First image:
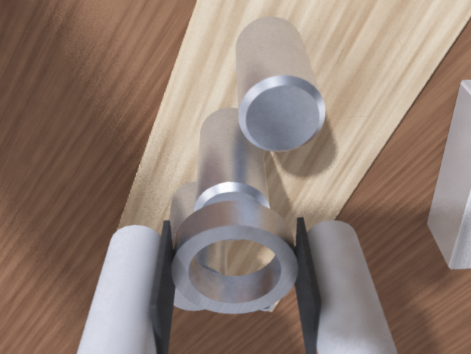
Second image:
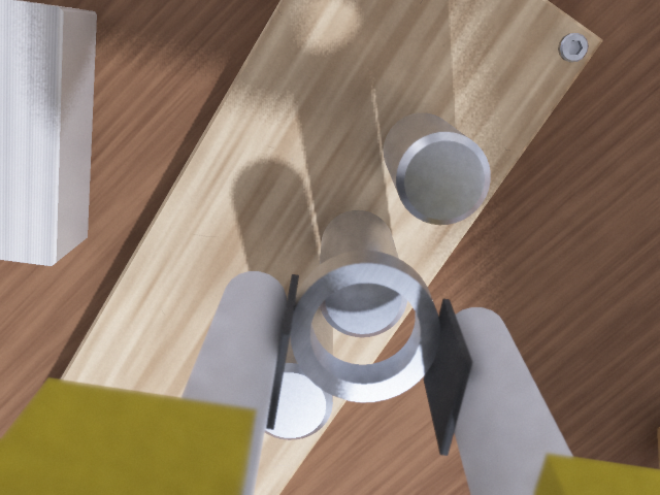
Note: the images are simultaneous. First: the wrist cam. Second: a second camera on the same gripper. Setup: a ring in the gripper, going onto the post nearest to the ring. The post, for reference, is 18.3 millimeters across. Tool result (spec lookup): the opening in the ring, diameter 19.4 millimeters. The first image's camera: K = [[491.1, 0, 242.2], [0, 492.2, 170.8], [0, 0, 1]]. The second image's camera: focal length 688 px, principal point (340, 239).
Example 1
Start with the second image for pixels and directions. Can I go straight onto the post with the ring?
Yes. It's lined up and straight, so guide it straight on.
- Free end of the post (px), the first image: (232, 216)
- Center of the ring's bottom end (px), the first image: (234, 245)
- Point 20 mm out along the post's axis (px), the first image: (233, 280)
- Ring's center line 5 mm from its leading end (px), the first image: (234, 262)
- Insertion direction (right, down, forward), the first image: [-0.03, -0.58, 0.81]
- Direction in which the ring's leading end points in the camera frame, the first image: [-0.03, -0.58, 0.81]
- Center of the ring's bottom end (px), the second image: (363, 317)
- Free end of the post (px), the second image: (363, 298)
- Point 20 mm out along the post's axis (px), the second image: (367, 340)
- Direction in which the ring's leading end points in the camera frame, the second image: [-0.01, -0.28, 0.96]
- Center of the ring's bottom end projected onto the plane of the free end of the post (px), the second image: (361, 298)
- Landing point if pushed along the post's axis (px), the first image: (233, 216)
